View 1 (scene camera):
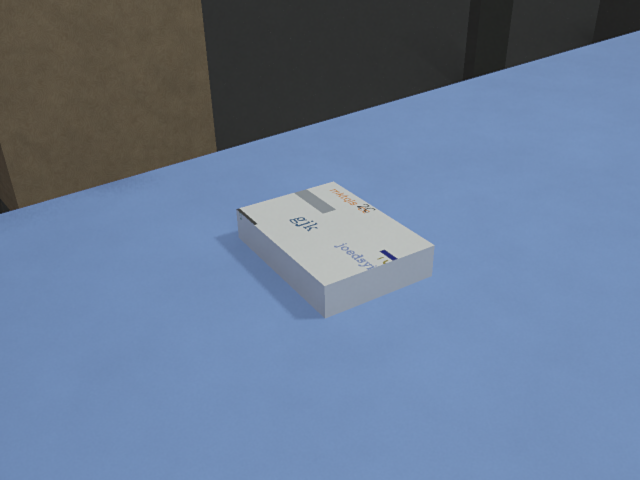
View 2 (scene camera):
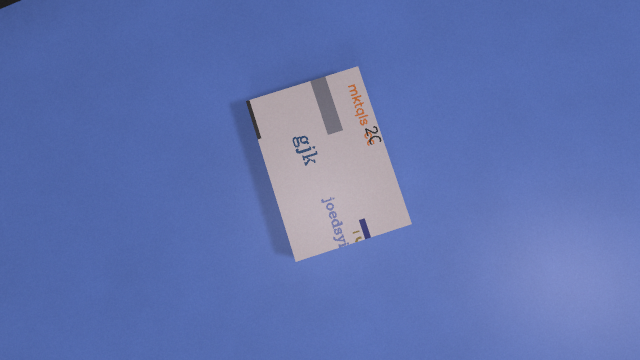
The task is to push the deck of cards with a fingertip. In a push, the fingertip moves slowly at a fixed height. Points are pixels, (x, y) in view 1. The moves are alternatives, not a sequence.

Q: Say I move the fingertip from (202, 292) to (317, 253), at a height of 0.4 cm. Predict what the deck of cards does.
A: It slides along with almost no turn.

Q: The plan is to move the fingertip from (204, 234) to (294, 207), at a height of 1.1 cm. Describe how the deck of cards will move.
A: It slides, and turns clockwise by about 30° (seen from above).

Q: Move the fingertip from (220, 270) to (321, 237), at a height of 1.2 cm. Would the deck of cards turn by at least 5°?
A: No

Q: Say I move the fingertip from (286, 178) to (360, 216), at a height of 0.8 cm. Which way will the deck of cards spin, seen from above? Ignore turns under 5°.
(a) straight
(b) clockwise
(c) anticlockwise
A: b

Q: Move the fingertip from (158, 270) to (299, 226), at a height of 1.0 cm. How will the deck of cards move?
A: It slides, and turns clockwise by about 20° (seen from above).

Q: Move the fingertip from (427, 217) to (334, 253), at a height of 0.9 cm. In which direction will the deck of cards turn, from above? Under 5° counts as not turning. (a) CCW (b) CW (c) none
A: b

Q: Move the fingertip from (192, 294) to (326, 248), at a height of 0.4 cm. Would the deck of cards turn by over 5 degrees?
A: No

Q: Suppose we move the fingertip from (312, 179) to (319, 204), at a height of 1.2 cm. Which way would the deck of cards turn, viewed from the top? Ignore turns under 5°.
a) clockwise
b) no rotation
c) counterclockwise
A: b
